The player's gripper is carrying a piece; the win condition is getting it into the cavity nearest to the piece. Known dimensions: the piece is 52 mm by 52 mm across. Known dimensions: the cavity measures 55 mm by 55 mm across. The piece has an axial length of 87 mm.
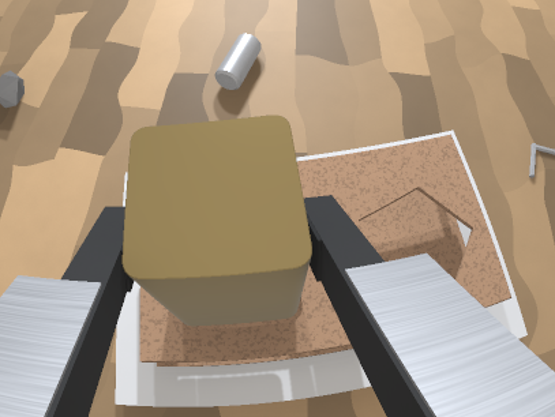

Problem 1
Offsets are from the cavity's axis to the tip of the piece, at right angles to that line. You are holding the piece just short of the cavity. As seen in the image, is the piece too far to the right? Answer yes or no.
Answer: No
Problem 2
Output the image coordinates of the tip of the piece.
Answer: (235, 270)
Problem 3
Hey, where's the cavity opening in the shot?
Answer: (238, 272)
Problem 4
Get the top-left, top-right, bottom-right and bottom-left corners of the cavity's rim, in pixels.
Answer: (180, 225), (288, 215), (304, 320), (182, 330)
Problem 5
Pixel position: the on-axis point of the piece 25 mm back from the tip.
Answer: (230, 255)
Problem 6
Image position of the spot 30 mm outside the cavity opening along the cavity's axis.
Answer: (233, 254)
